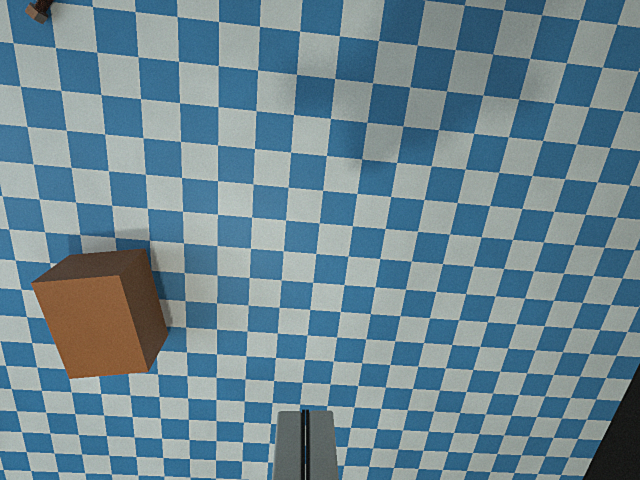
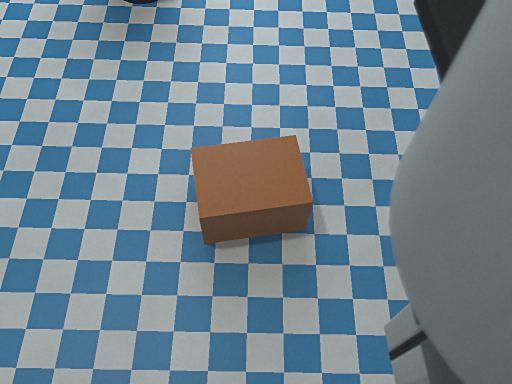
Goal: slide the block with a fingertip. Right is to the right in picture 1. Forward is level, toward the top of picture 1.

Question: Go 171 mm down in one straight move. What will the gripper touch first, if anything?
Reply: The table
